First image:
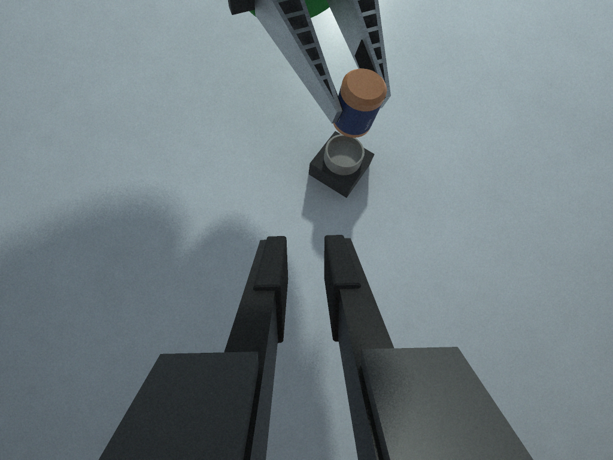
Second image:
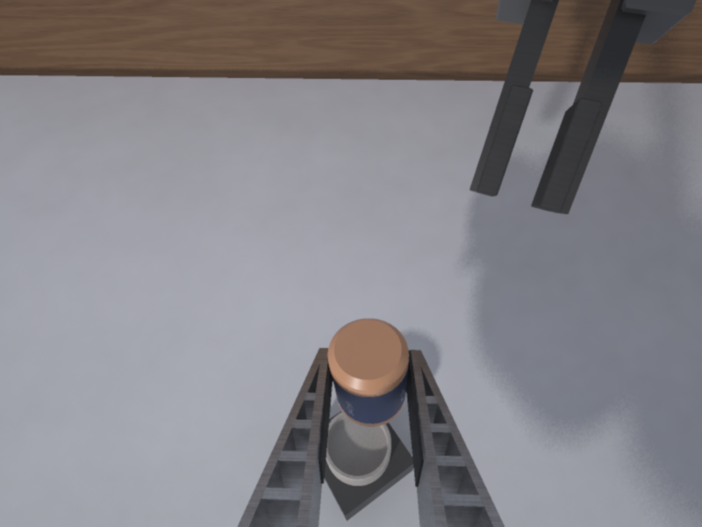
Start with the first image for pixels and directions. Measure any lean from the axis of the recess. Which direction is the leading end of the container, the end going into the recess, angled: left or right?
left
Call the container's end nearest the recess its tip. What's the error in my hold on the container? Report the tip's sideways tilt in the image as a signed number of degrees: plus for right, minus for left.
-3°
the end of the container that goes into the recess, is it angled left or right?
left
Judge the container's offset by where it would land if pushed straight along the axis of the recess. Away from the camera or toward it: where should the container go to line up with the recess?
Away from it
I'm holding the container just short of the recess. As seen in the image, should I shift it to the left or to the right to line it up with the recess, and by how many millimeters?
To the right, 1 mm
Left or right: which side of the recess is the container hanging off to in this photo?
left
